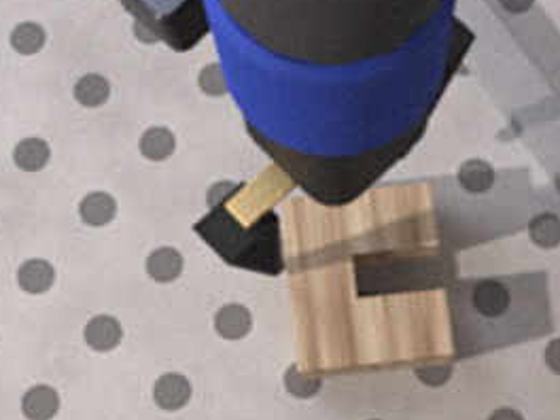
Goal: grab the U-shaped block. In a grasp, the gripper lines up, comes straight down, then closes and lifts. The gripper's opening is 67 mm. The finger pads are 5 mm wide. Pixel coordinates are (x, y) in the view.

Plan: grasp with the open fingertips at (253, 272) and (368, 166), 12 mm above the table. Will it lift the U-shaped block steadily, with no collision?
No.
